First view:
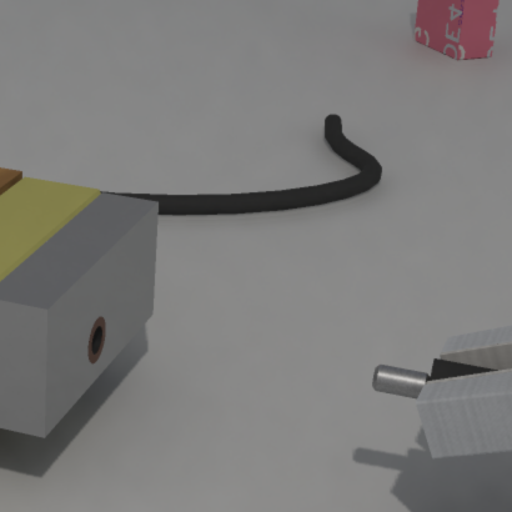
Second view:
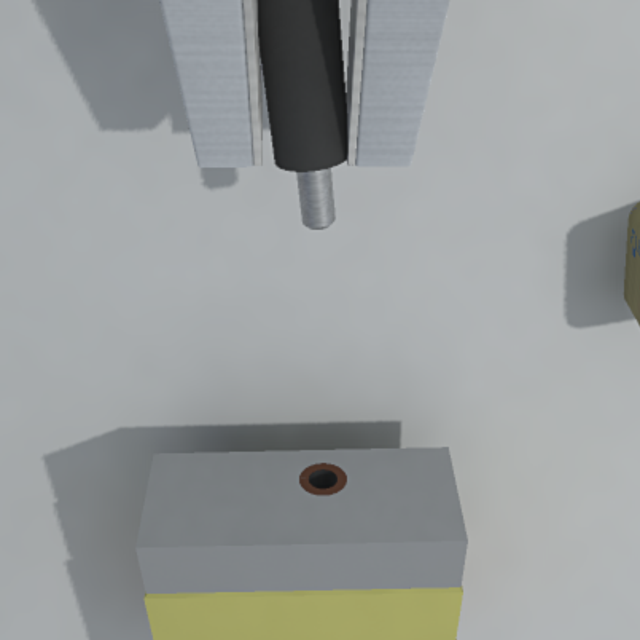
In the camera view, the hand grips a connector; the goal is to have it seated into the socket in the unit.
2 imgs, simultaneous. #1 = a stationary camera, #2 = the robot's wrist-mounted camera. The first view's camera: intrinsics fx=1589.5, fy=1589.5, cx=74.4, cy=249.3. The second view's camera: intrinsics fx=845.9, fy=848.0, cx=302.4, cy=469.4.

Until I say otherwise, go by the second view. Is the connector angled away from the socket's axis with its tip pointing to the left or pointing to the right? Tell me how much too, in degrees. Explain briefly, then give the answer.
Tip at (319, 225)
30 mm back along its center line: (298, 22)
If it were straight, that would be at (316, 23)
The difference has a component of 18.6 px to the left
At about 7.13 px/mm, that's 18.6 / 7.13 = 2.6 mm
Its rear end leans asin(2.6 / 30) = 5° that way, so its tip points to the right
So: Right, 5°

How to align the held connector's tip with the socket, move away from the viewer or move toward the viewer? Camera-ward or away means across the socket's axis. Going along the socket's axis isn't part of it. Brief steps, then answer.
The second view: tip at (319, 225), socket at (323, 479)
The first view: tip at (373, 376), socket at (96, 340)
Let g be the gap along the axis, d the offset away from the second view's camera, and s the offset to the right in the second view
s ≈ -0.1 mm
In the second view it looks 41.4 mm out along the axis: 0.74 g + 0.67 d = 41.4
In the first view it looks -3.7 mm across the axis (down is positive): 0.9 d + 0.45 s = -3.7
Solving: g = 59.6 mm, d = -4.1 mm
So: Away

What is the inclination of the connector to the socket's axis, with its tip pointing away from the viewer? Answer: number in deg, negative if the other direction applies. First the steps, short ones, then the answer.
If it were straight, the connector would be seen about 64° from end-on
It's seen about 67° from end-on
Its rear end leans 67 - 64 = 3° away from the viewer, so its tip points toward the viewer
So: -3
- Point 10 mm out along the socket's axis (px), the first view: (140, 348)
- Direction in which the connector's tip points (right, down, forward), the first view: [-0.95, -0.17, 0.25]
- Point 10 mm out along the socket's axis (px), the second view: (322, 443)
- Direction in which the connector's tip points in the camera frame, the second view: [0.11, 0.77, 0.63]
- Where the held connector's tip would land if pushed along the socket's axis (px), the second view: (322, 492)
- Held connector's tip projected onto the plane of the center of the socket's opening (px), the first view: (97, 322)

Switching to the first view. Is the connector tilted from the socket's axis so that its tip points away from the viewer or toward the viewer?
Toward

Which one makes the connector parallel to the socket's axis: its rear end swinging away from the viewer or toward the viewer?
Toward
